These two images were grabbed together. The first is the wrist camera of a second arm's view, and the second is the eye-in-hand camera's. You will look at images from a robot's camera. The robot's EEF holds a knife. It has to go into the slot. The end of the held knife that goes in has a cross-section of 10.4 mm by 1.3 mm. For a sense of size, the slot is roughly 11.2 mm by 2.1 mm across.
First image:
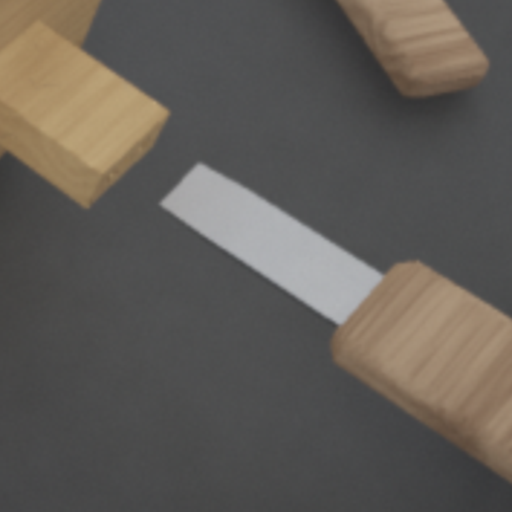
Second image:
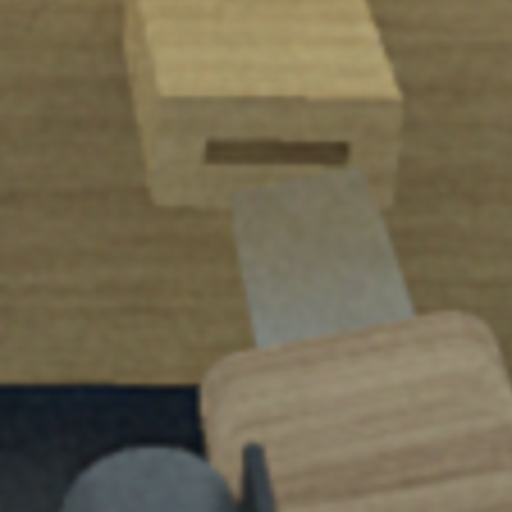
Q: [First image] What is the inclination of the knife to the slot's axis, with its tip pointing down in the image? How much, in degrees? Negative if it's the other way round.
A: +3

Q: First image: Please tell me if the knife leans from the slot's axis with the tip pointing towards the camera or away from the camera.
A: Away

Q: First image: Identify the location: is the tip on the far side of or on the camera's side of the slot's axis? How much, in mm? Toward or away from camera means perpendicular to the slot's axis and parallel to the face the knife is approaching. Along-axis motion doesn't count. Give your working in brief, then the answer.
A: The first image: tip at (179, 184), slot at (127, 160)
The second image: tip at (295, 183), slot at (276, 152)
Let g be the gap along the axis, d the offset away from the first image's camera, and s the offset downward in the first image
s ≈ -1.6 mm
In the first image it looks 8.5 mm out along the axis: 0.98 g + 0.17 d = 8.5
In the second image it looks 2.5 mm out along the axis: 0.5 g + 0.8 d + 0.34 s = 2.5
Solving: g = 9.0 mm, d = -1.8 mm
Answer: 1.8 mm to the camera's side

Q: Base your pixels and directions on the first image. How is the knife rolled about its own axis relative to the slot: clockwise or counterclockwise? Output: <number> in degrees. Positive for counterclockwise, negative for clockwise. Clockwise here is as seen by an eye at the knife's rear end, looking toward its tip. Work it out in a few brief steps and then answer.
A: Across its tip, its midline runs from (159, 205) to (198, 164)
Matched to the slot, that would run from (160, 200) to (197, 168)
So it's rolled about 15° counterclockwise
Answer: +15

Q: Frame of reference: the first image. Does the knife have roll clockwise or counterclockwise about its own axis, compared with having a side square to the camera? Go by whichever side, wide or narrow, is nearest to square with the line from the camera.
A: Clockwise
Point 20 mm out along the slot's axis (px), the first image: (234, 236)
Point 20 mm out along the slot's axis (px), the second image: (313, 291)
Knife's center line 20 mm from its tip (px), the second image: (326, 299)
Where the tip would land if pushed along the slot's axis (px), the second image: (280, 125)
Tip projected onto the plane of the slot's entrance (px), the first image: (132, 151)

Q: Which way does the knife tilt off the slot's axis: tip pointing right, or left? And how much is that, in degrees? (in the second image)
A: 0°

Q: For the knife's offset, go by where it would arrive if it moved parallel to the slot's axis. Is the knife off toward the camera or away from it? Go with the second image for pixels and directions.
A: toward
